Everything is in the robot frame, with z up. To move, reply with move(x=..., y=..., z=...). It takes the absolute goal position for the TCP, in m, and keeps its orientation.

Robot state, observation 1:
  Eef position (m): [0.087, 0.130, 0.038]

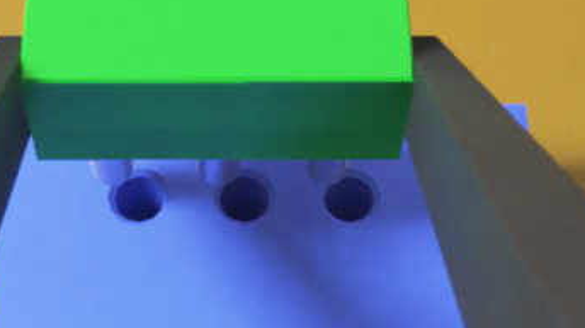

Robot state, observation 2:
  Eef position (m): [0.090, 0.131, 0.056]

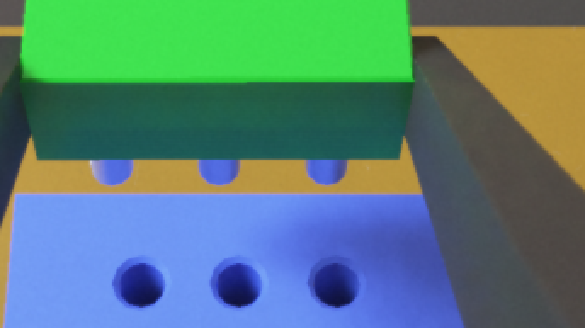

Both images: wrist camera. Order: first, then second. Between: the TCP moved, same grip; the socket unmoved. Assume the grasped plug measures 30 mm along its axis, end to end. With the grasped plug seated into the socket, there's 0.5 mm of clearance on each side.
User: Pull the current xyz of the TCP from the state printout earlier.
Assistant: [0.090, 0.131, 0.056]
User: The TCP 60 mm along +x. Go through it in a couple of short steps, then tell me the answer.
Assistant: Now at [0.090, 0.131, 0.056]
Move by [0.060, 0.000, 0.000]
x: 0.090 + 0.060 = 0.150
y: 0.131 + 0.000 = 0.131
z: 0.056 + 0.000 = 0.056
Answer: move(x=0.150, y=0.131, z=0.056)
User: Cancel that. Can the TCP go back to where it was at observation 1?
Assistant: move(x=0.087, y=0.130, z=0.038)
